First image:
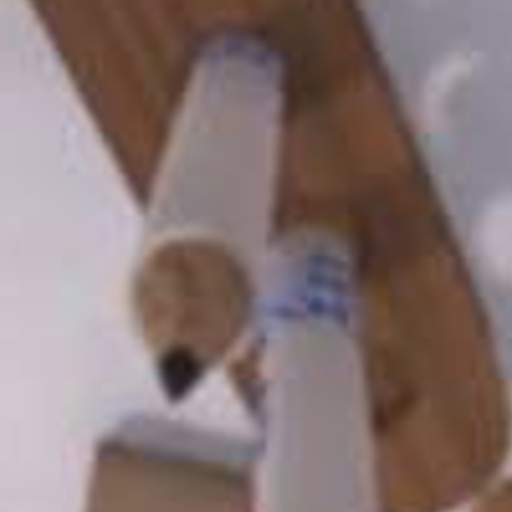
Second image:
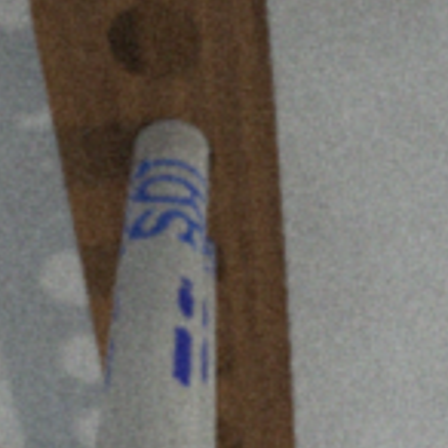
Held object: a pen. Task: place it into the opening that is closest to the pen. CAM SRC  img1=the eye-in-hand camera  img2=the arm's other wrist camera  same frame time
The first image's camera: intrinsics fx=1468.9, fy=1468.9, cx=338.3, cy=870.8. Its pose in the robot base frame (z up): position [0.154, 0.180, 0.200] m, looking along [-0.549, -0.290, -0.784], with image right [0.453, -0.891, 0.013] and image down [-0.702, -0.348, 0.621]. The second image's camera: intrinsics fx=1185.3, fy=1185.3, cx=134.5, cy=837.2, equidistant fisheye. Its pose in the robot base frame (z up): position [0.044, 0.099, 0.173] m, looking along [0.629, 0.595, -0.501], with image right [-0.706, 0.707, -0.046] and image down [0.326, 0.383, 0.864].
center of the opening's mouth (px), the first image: (309, 250)
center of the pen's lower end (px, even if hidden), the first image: (308, 267)
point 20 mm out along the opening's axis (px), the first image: (308, 301)
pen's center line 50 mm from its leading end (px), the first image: (314, 418)
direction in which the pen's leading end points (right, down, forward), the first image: [-0.03, -0.62, 0.78]
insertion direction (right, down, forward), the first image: [-0.01, -0.62, 0.78]
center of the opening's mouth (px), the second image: (166, 158)
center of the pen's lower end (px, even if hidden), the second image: (171, 148)
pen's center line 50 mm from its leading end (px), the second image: (156, 334)
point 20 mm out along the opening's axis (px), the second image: (162, 222)
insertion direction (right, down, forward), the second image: [0.05, -0.86, 0.50]
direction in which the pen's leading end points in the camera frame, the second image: [0.06, -0.86, 0.50]
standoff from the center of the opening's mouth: 0.2 mm
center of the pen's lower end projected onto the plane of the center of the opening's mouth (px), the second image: (171, 147)
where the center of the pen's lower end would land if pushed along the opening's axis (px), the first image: (308, 267)
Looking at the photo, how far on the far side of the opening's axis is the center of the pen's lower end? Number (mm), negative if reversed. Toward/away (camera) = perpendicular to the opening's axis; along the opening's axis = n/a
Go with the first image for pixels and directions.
+2.1
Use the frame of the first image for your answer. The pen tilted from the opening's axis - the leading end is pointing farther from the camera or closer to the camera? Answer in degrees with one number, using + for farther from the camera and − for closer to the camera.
0
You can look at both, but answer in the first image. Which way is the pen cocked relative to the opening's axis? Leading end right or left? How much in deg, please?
left, 1°
